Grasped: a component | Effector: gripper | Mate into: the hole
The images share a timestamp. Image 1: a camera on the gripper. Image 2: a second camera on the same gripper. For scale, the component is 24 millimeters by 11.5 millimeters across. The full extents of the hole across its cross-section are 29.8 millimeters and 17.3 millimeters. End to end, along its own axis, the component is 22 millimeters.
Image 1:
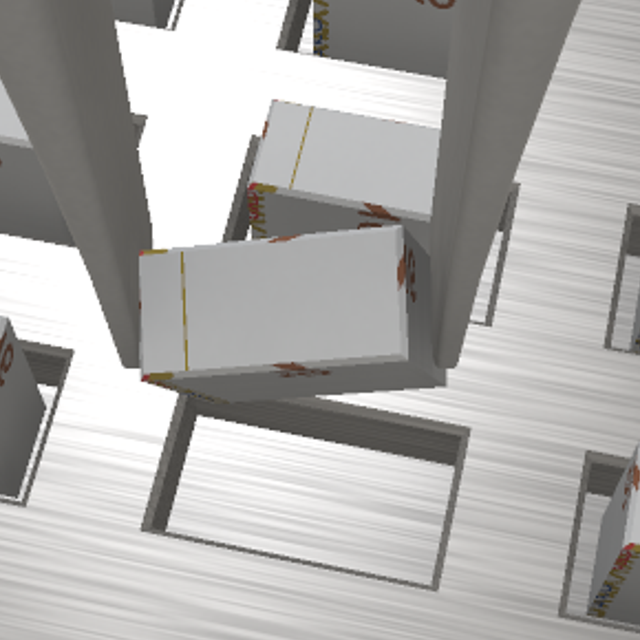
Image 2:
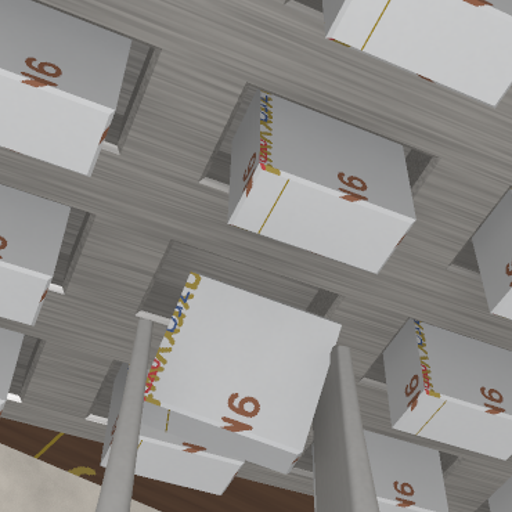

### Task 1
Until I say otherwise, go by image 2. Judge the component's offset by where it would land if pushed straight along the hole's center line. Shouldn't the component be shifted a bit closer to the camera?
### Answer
No
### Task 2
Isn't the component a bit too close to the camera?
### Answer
Yes
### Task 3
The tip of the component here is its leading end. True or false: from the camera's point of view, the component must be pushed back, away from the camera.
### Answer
True
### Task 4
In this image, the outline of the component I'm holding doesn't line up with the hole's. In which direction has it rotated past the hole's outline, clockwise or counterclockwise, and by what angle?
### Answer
Counterclockwise, 12°.
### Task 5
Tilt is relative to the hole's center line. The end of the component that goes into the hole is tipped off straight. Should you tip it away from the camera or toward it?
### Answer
away
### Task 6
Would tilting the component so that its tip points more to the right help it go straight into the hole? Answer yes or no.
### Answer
no
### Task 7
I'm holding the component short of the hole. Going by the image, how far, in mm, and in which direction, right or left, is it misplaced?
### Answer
4 mm, right
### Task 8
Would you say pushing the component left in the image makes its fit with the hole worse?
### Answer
No
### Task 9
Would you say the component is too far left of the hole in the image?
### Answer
No
